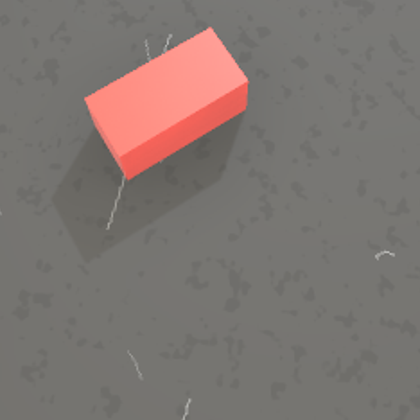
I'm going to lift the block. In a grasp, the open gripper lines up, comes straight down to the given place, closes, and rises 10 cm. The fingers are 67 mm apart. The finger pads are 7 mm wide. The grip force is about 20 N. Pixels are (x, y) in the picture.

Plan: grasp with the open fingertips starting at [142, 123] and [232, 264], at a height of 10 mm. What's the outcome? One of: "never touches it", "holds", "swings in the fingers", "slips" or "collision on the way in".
collision on the way in
